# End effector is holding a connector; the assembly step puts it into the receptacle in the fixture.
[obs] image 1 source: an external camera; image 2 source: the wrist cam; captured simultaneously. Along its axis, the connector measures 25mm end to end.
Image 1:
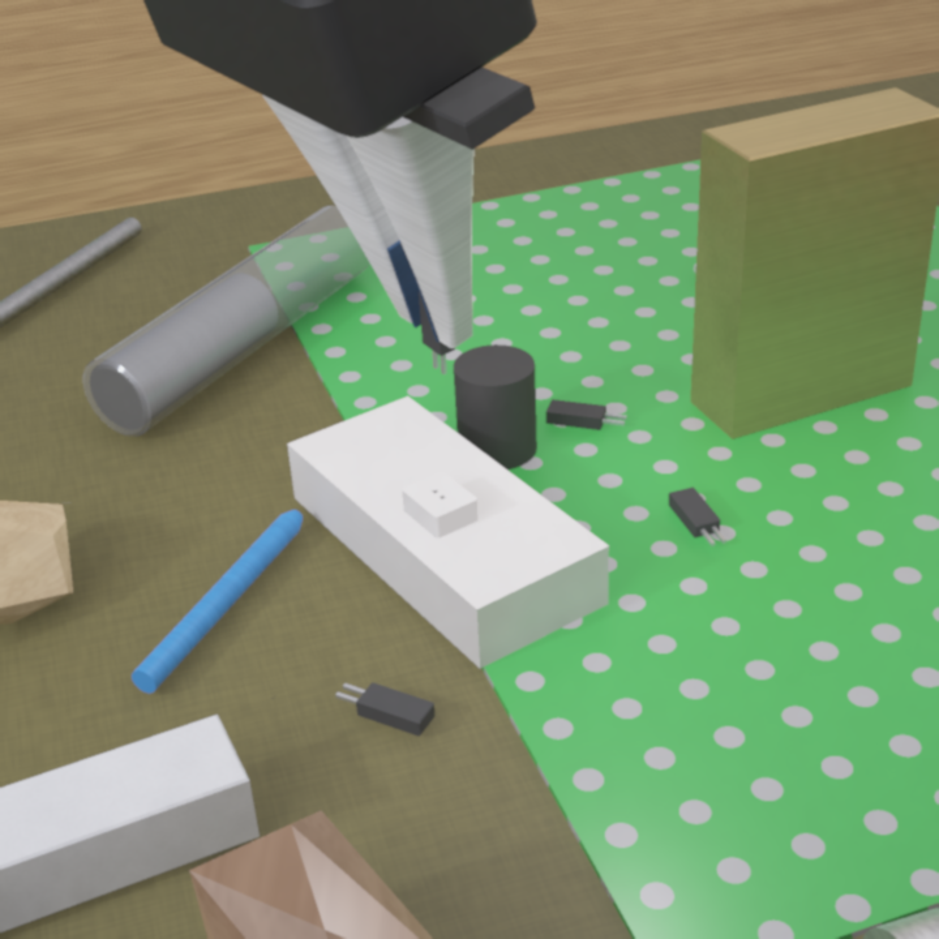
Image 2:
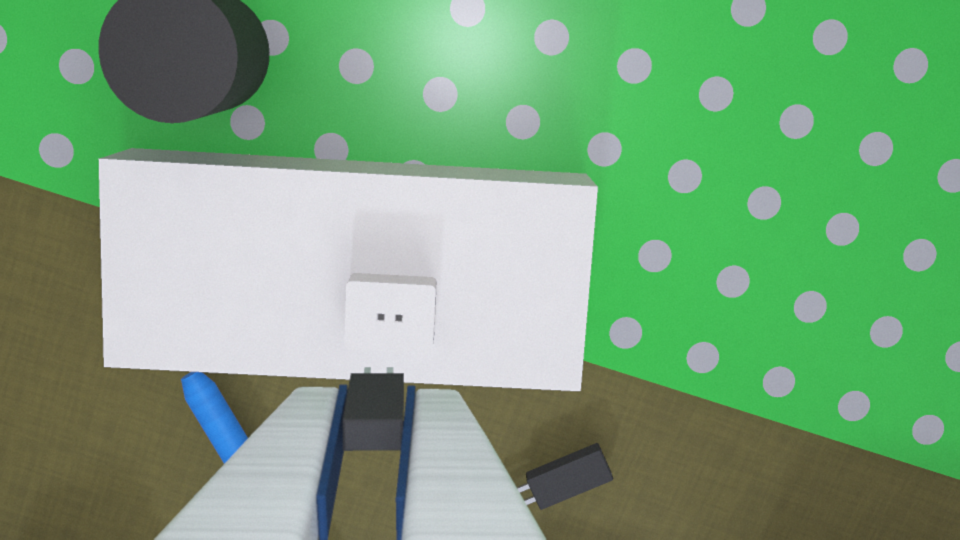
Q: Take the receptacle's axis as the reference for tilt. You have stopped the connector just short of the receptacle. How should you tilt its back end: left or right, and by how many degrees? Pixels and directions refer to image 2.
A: Left, 3°

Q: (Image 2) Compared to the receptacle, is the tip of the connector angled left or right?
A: Left.

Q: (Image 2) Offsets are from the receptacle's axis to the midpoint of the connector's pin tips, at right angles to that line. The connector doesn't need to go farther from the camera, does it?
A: Yes, it does.

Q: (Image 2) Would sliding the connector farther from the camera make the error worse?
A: No

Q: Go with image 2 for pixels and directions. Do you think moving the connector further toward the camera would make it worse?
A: Yes
